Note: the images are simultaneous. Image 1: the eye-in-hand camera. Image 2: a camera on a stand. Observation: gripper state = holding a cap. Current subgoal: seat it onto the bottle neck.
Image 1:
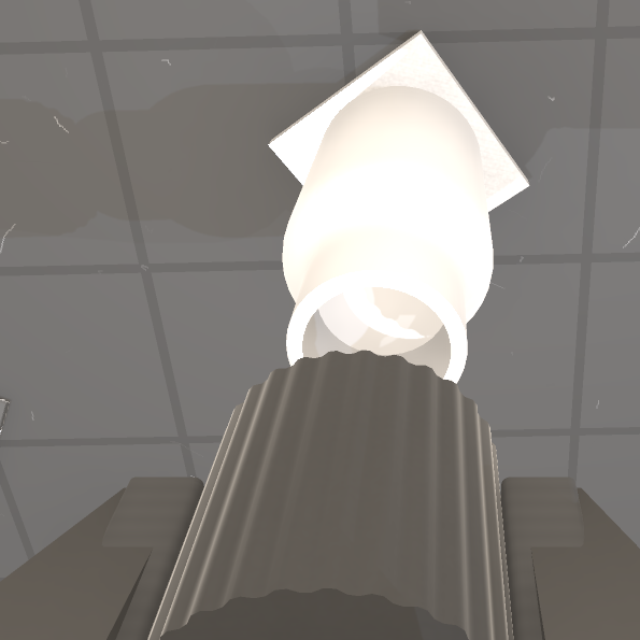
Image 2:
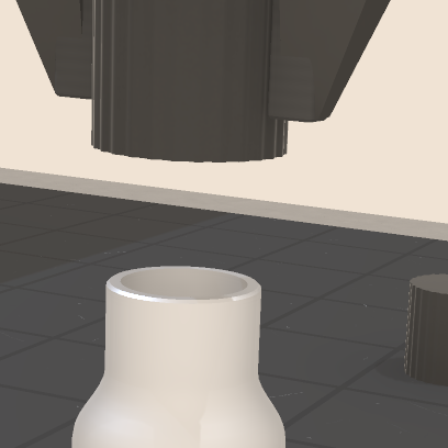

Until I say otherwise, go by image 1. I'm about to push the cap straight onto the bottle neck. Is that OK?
Yes. It's lined up and straight, so guide it straight on.
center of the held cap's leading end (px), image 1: (360, 463)
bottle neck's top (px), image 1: (376, 351)
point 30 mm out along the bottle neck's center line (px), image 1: (357, 504)
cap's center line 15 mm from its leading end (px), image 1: (347, 565)
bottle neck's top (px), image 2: (184, 282)
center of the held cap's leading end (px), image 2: (190, 148)
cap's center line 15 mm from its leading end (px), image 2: (192, 57)
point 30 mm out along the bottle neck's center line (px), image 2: (189, 107)
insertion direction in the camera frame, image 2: [-0.06, 0.97, 0.23]
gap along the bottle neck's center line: 23.2 mm
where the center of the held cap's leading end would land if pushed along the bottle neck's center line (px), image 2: (186, 282)
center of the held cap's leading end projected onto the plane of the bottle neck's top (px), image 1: (375, 352)
